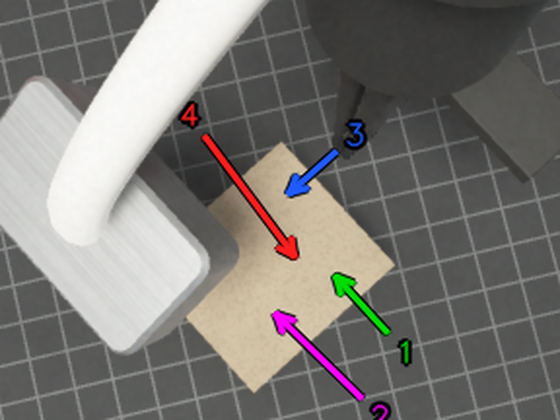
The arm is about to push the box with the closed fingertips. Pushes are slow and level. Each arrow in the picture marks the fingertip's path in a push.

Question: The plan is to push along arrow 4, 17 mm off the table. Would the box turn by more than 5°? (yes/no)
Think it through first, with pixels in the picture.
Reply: The push goes from (205, 137) to (294, 255).
In the picture, it goes mostly down.
The center of mass is at (267, 271).
The push's line passes right of the center of mass.
Pushing down, right of the center of mass, turns it clockwise.
Answer: yes
